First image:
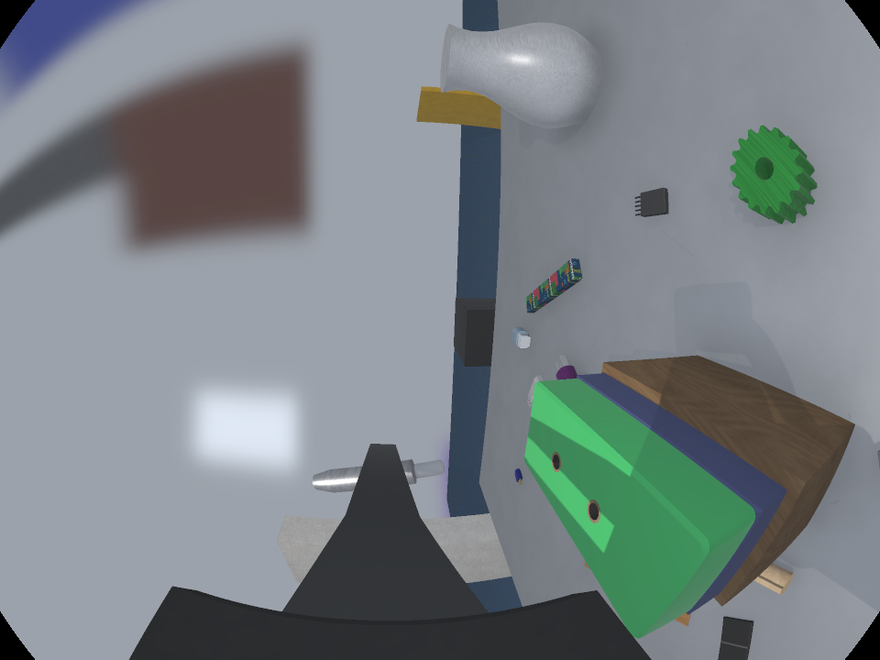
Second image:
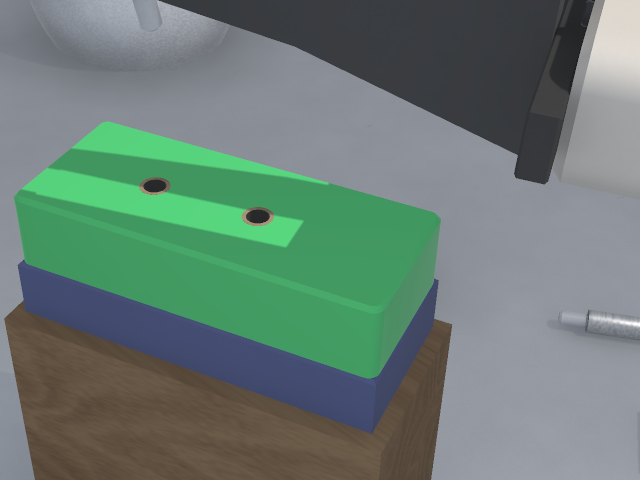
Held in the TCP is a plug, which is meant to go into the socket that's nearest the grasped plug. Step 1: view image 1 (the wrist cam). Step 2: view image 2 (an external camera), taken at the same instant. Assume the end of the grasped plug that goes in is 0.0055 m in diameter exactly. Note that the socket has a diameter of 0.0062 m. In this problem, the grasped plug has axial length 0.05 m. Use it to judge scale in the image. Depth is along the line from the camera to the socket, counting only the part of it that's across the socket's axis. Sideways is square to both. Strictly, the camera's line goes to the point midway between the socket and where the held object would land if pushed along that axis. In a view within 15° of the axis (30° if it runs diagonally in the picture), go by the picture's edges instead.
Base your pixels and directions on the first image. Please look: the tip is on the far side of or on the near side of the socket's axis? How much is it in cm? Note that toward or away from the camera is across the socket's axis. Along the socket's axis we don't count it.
near side, 0.2 cm
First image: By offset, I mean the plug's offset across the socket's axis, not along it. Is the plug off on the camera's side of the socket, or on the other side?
the camera's side
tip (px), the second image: [152, 26]
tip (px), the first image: [443, 466]
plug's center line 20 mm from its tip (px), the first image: [389, 474]
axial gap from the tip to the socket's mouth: 4.5 cm
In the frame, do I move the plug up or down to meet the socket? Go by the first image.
down
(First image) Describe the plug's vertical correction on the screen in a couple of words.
Move it down
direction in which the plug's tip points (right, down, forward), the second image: [0.14, 0.68, 0.72]
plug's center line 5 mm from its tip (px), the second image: [147, 9]
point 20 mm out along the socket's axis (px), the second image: [150, 121]
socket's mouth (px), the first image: [556, 462]
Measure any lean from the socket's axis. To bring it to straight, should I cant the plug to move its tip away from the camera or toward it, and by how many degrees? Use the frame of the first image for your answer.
Tip away from the camera, 11°
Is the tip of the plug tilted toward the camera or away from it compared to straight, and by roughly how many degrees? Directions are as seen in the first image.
Toward the camera, 11°
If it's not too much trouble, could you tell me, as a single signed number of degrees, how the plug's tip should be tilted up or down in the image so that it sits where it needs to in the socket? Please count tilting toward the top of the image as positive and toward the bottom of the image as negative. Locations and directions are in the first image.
-7°
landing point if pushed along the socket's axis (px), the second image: [162, 179]
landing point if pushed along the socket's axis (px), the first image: [558, 454]
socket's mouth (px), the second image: [154, 186]
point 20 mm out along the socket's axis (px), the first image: [509, 468]
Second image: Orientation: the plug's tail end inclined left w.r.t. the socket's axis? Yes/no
yes
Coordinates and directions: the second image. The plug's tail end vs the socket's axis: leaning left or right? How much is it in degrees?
left, 11 deg
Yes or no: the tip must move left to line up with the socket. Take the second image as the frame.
yes
